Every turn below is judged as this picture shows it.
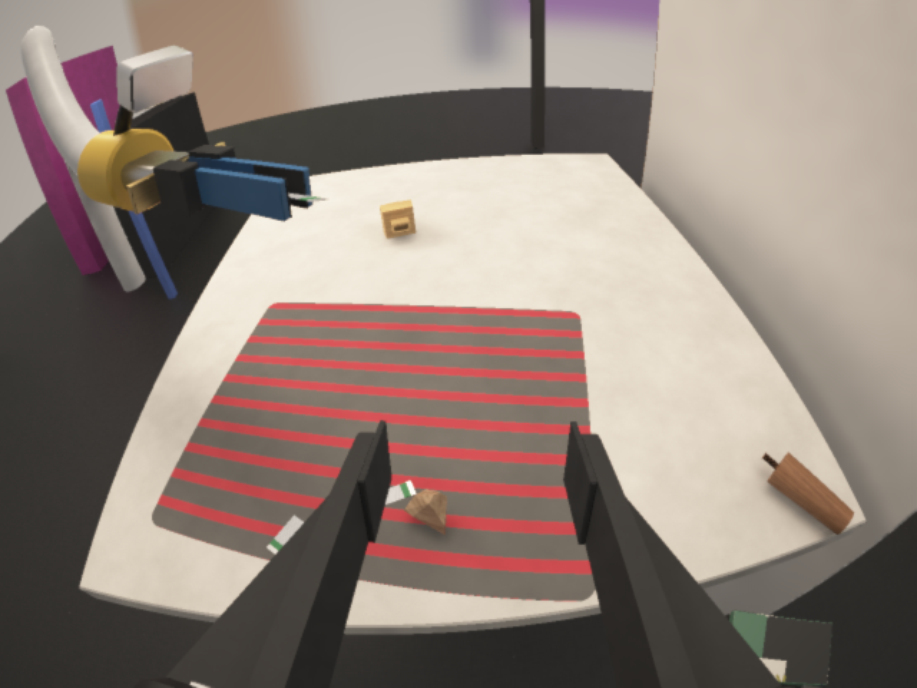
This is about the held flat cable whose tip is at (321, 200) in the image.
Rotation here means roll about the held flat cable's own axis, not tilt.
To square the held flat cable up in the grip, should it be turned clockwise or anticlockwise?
anticlockwise
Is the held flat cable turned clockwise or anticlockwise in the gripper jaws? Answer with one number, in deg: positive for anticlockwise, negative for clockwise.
-18
